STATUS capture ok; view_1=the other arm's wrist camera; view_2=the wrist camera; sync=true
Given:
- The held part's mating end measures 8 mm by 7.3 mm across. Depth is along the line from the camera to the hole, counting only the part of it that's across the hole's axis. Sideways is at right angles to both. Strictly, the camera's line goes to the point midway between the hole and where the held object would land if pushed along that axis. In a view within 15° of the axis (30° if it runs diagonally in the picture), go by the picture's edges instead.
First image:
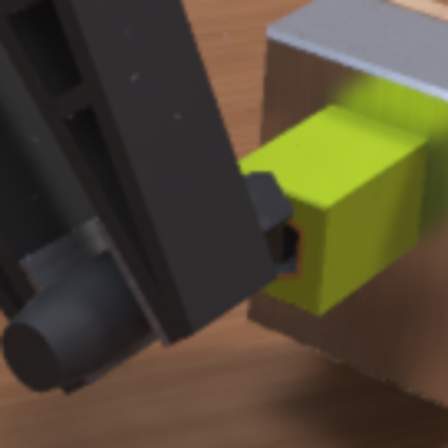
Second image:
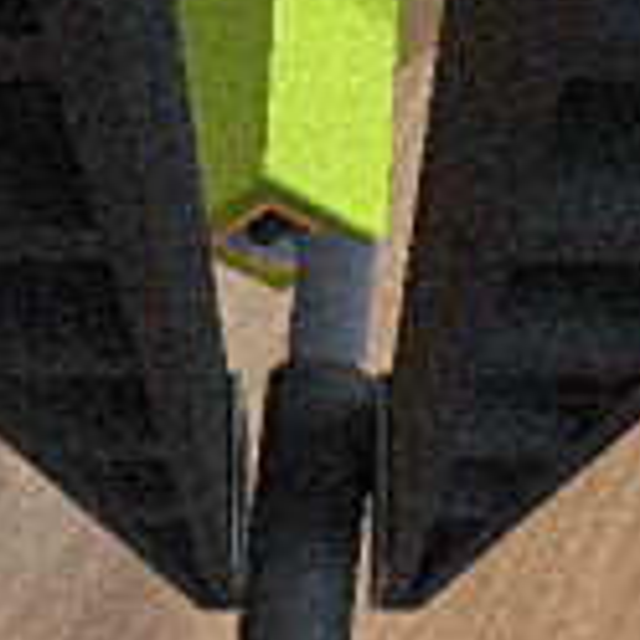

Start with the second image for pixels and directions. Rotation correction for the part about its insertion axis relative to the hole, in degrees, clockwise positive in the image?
+41
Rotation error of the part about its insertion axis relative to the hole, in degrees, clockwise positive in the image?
-41
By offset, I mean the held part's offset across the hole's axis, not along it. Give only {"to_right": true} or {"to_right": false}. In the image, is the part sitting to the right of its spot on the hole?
{"to_right": true}
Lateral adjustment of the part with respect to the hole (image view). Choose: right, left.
Left
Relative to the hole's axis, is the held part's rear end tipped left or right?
left
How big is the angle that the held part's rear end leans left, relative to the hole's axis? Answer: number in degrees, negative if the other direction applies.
4
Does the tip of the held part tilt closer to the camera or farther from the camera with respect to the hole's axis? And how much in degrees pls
1 degree closer
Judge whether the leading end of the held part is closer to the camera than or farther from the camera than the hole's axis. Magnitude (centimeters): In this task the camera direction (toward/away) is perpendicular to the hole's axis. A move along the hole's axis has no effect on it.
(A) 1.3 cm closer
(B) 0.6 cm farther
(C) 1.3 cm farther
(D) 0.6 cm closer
D
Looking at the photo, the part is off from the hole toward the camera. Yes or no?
Yes
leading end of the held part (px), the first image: [266, 199]
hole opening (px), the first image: [272, 242]
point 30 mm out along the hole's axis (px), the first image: [125, 341]
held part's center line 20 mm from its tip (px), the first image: [162, 269]
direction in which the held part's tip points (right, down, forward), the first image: [0.58, -0.37, 0.72]
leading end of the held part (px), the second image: [338, 255]
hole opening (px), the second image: [274, 240]
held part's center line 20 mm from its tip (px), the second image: [314, 464]
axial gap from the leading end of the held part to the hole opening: 0.4 cm
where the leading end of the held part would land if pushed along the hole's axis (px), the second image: [340, 212]
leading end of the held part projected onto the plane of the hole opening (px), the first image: [285, 187]
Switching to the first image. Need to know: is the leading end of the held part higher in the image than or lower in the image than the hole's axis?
higher
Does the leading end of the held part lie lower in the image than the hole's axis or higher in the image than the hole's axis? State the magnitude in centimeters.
0.5 cm higher
